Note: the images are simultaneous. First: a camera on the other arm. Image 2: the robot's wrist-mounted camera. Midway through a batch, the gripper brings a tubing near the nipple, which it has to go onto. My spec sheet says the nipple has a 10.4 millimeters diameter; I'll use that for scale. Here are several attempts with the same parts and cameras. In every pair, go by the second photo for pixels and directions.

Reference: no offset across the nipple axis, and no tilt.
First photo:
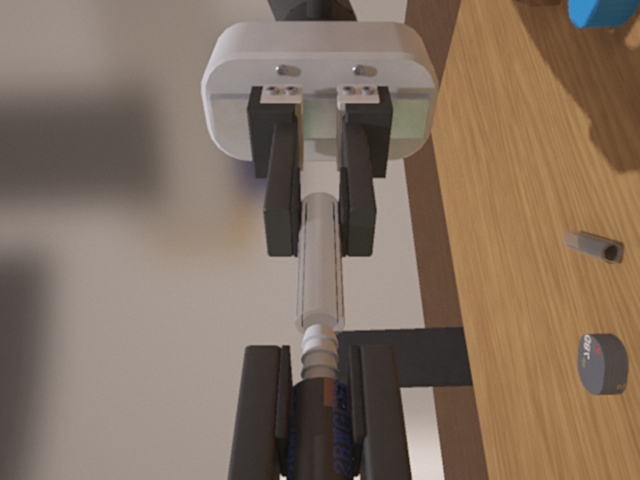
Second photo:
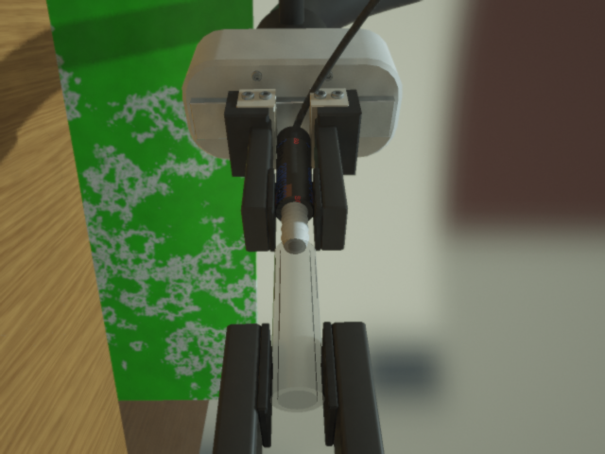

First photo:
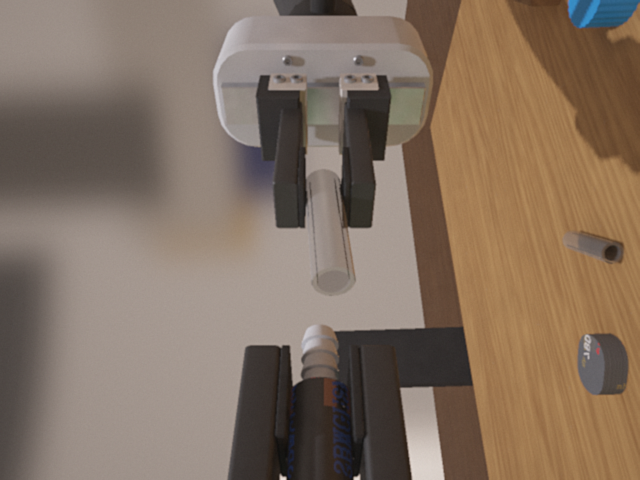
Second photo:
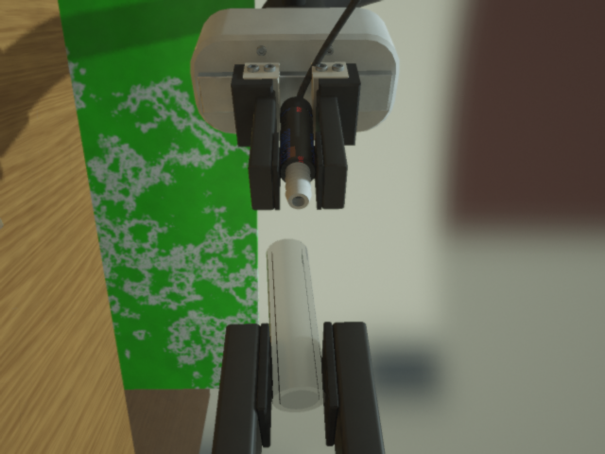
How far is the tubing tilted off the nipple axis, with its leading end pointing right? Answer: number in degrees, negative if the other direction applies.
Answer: -4

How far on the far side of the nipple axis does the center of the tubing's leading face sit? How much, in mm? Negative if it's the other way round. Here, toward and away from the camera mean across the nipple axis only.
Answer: 3.9
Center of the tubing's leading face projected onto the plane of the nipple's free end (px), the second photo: (287, 209)
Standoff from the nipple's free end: 23.1 mm

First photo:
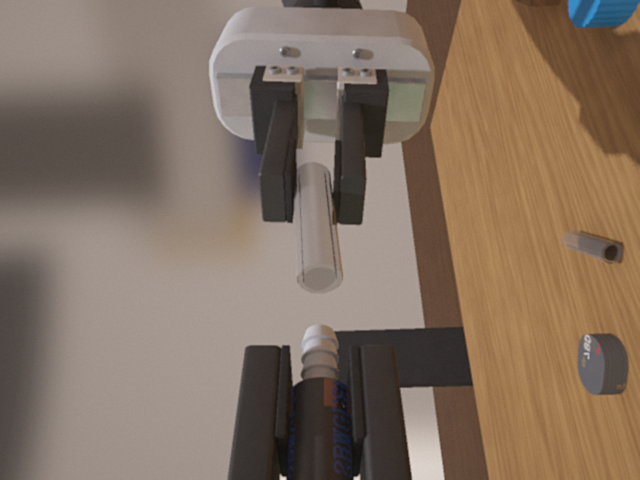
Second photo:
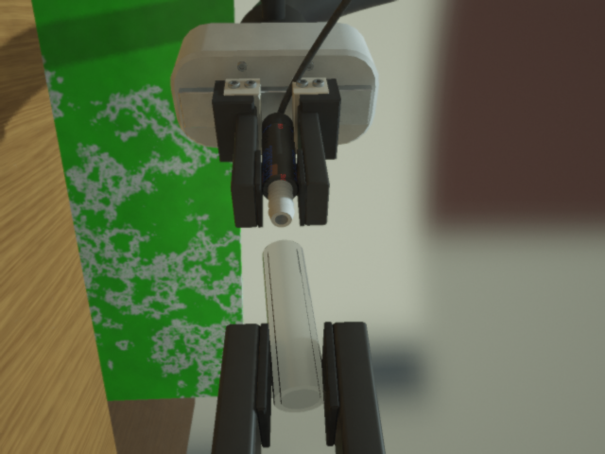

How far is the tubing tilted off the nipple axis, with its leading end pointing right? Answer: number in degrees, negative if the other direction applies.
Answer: -3

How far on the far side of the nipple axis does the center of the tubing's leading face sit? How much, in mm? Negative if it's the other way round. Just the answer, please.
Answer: -1.4
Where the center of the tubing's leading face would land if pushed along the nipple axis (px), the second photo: (281, 217)
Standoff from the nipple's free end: 19.5 mm

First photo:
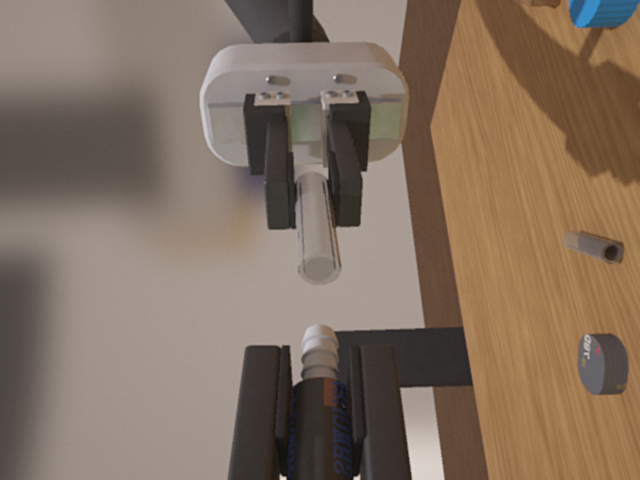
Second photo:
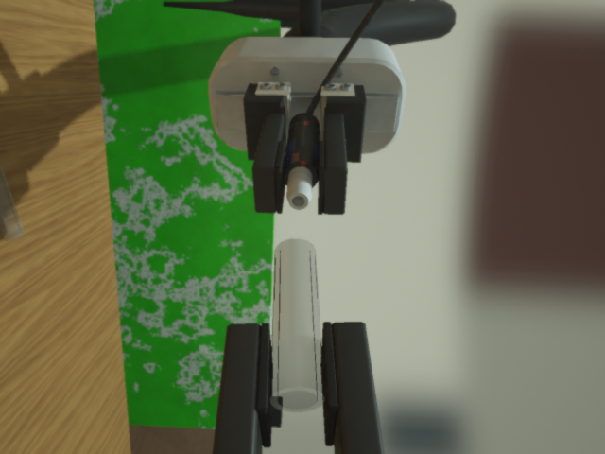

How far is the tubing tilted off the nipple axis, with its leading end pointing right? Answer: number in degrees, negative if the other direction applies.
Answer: -4

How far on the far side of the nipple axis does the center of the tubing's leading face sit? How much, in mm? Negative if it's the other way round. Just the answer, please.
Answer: 2.9
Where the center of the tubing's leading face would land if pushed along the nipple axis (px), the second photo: (298, 207)
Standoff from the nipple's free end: 27.7 mm

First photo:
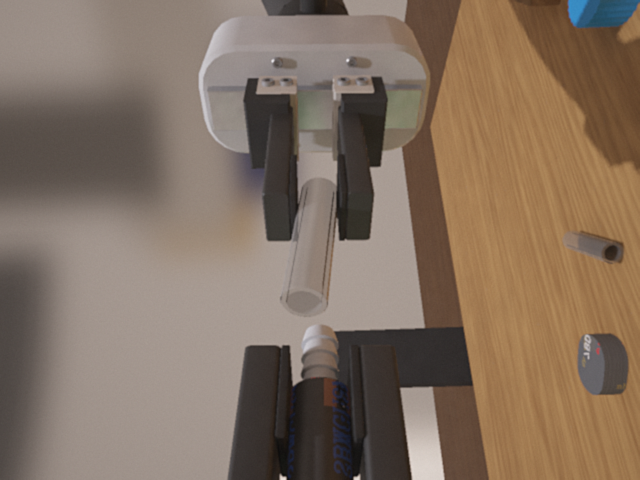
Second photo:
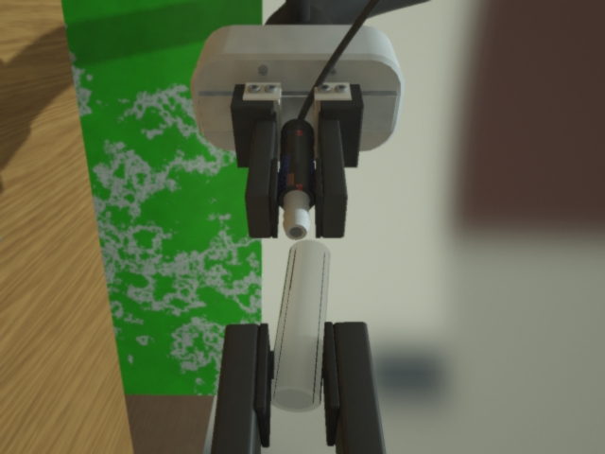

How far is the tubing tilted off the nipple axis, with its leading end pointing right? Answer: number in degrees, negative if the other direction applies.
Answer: 5

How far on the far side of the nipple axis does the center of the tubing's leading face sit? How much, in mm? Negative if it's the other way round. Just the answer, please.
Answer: -0.1
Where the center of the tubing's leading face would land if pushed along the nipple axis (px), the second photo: (309, 232)
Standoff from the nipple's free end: 11.1 mm

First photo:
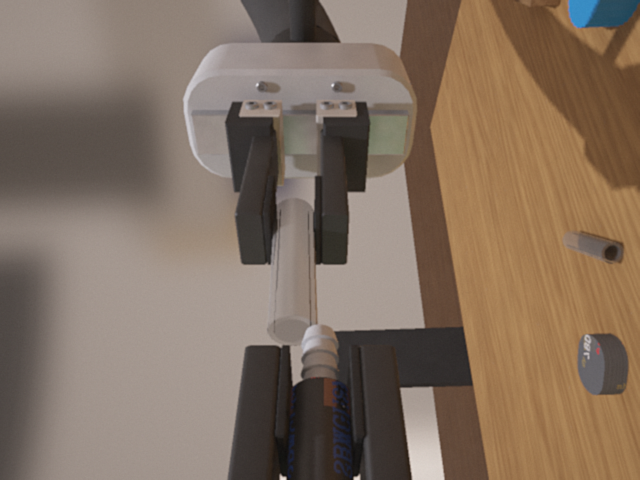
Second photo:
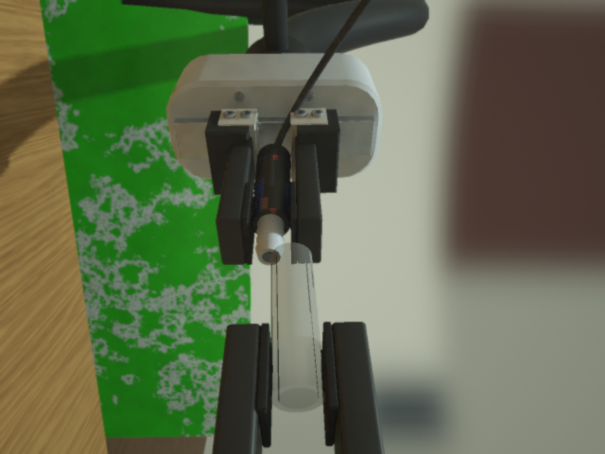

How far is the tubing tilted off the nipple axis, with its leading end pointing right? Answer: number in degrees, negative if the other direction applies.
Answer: -2

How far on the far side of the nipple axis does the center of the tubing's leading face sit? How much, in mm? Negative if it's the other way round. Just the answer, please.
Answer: -0.6
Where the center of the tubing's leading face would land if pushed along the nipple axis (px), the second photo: (291, 256)
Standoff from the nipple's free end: 0.4 mm
